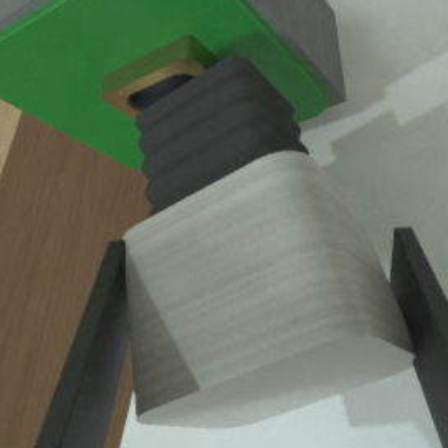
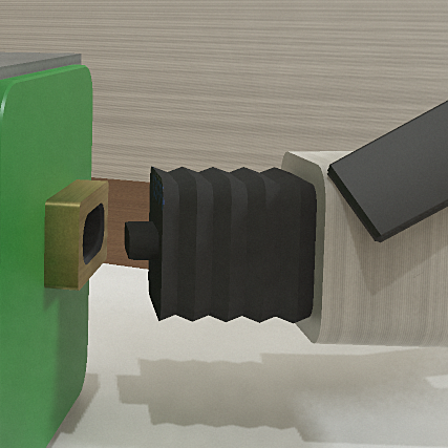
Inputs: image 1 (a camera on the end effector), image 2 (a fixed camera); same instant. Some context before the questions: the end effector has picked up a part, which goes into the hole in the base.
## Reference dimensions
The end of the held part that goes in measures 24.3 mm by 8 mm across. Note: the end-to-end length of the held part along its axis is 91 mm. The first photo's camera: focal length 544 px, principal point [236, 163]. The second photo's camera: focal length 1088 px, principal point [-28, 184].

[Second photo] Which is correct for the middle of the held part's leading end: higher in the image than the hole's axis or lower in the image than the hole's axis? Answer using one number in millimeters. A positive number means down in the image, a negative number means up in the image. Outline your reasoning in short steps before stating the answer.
Tip at [126, 240], hole at [94, 232]
Gap along the axis ≈ 6.1 mm
Pushed straight in, it lands at [105, 238]
Its miss has a component of 4.9 px down in the image
Scale that way ≈ 3.65 px/mm
Offset = 4.9 / 3.65 = 1.3 mm
Final answer: 1.3
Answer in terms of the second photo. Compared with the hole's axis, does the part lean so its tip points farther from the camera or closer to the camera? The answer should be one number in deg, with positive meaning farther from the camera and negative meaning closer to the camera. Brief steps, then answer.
If it were straight, the part would be seen about 81° from end-on
It's seen about 94° from end-on
Its tail end leans 94 - 81 = 13° farther from the camera, so its tip points closer to the camera
Final answer: -13
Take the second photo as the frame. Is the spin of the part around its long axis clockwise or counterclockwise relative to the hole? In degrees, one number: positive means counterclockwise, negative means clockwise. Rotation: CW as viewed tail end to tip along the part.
-2
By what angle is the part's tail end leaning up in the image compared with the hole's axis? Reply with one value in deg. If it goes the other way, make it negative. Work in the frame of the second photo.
3
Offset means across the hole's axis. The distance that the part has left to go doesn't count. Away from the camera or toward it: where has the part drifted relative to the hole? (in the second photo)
Away from it
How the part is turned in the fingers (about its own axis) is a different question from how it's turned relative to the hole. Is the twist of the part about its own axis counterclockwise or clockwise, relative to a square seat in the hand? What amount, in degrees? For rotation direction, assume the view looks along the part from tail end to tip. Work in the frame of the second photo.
counterclockwise, 29°
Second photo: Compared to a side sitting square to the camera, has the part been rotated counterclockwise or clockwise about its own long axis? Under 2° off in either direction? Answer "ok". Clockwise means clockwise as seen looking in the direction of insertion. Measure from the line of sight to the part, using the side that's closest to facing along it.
counterclockwise
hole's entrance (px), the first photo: [164, 94]
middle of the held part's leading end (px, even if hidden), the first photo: [212, 99]
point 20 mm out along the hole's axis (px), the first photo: [162, 145]
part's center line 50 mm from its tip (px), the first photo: [245, 233]
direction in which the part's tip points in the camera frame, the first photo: [-0.20, -0.80, 0.57]
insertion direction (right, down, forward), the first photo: [-0.02, -0.88, 0.47]
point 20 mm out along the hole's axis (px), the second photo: [169, 237]
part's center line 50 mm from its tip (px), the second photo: [309, 242]
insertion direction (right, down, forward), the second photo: [-0.95, -0.05, 0.30]
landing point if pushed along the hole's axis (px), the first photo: [212, 84]
